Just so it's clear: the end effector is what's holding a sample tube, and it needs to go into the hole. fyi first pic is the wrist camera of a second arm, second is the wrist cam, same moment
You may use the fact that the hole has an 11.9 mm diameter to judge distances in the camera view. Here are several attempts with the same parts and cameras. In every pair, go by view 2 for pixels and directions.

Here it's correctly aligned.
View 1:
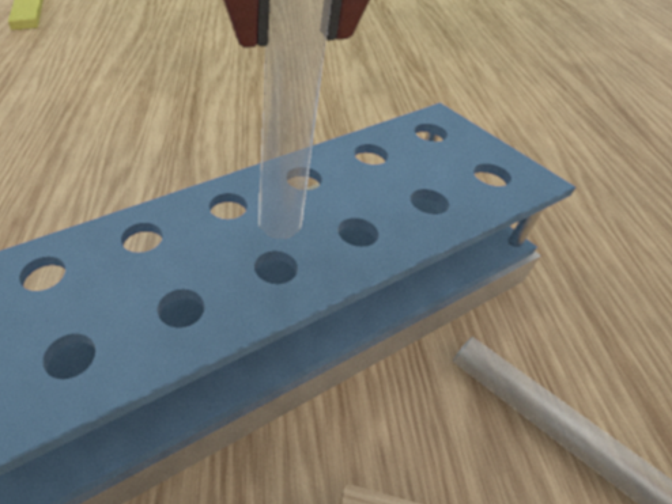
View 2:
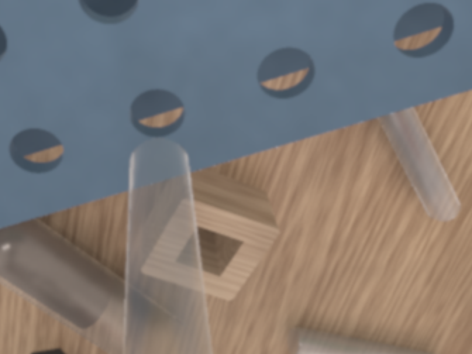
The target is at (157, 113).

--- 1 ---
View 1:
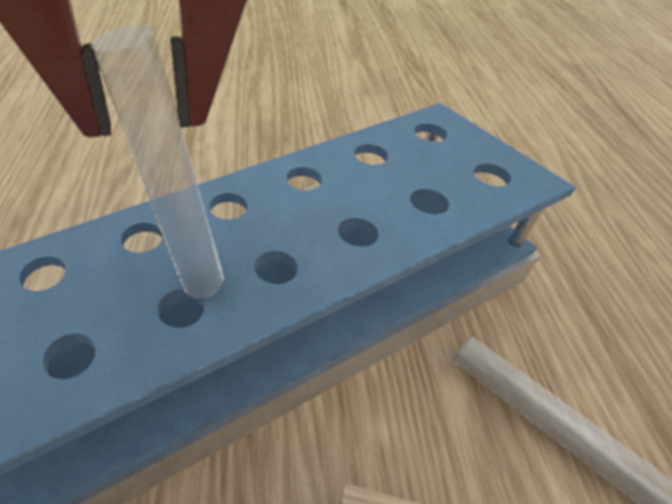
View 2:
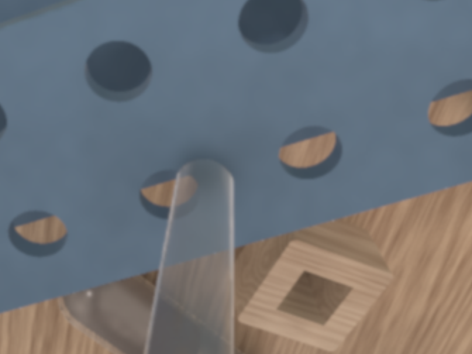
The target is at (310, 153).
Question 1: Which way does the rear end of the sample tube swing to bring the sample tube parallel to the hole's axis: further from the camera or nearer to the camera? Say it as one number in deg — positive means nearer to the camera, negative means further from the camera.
-6
